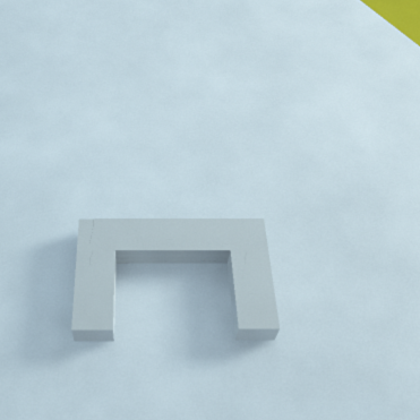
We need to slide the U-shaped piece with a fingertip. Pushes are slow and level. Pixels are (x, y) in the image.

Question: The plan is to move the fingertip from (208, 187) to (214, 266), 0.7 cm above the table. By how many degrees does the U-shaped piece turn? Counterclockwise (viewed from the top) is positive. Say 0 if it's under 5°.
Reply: -34
